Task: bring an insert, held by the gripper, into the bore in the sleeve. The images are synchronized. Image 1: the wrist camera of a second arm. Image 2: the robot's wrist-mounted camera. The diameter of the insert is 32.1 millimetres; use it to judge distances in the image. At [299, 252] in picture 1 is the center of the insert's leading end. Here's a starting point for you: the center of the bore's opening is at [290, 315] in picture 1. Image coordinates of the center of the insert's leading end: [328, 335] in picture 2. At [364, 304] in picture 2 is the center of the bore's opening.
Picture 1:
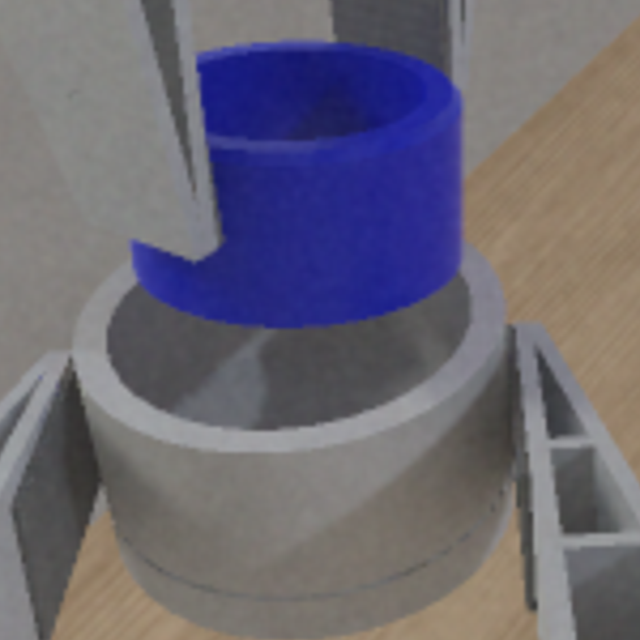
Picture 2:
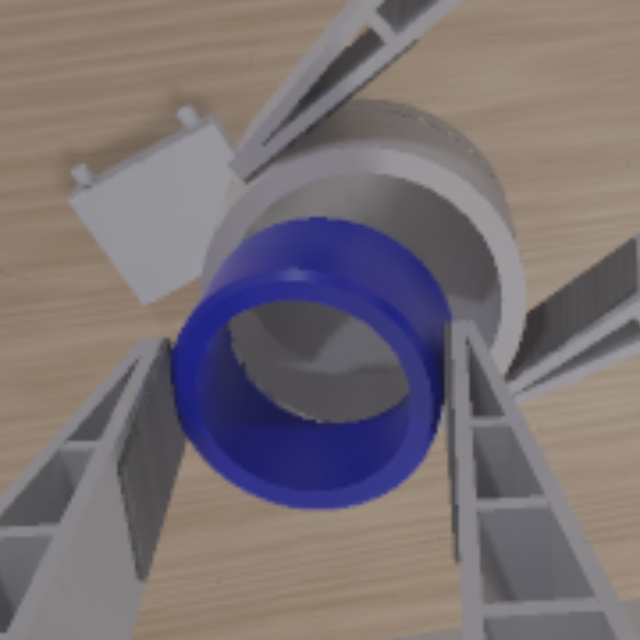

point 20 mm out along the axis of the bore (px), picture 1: [263, 133]
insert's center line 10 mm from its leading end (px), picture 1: [294, 156]
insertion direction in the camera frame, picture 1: [0.05, 0.80, 0.60]
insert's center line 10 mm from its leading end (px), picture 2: [313, 372]
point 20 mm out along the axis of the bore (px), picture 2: [361, 372]
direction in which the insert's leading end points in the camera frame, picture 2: [0.09, -0.45, 0.89]
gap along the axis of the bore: 4 mm
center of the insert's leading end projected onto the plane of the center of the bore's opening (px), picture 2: [329, 323]
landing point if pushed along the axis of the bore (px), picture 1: [304, 286]
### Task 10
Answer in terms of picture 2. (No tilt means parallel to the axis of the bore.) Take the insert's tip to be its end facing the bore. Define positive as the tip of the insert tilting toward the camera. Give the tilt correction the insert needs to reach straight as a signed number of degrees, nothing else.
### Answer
-3
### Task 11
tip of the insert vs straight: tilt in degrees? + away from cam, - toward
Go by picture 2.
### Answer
-3°
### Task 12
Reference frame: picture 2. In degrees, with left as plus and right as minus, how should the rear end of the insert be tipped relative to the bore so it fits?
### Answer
-8°
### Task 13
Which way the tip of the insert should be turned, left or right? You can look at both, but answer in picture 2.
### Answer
It should be turned to the left.
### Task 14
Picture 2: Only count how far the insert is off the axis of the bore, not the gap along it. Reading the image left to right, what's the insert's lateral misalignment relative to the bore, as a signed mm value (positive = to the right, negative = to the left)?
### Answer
-4 mm
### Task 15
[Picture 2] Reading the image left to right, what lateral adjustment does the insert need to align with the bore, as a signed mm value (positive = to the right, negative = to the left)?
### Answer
+4 mm
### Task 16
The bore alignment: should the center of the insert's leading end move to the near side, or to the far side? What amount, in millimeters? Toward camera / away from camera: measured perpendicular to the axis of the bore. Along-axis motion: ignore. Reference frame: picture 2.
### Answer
3 mm to the near side
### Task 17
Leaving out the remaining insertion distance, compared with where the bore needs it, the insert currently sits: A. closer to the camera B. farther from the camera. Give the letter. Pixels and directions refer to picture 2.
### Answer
B
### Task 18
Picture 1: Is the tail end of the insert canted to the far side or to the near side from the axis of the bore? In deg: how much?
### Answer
7° to the far side
